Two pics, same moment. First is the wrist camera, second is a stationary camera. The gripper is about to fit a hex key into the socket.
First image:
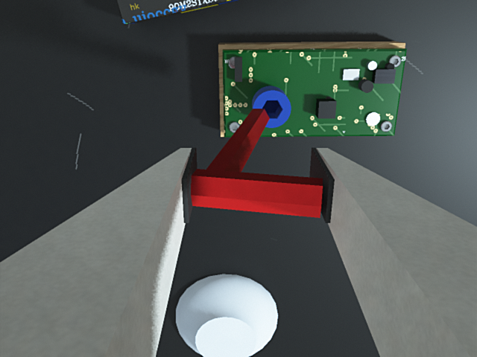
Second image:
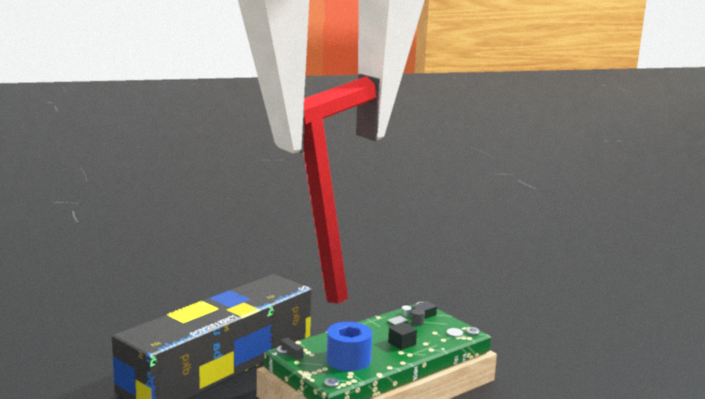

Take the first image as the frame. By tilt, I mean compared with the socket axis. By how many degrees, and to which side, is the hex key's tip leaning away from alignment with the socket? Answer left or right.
12 degrees, right
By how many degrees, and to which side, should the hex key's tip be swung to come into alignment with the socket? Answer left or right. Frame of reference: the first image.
12 degrees, left
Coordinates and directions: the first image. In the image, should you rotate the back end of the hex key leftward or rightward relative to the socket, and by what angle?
Rightward, 12°
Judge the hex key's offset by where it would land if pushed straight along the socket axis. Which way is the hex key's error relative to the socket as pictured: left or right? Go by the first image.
Left
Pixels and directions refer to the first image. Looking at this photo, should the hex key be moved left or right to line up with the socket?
It should be moved right.
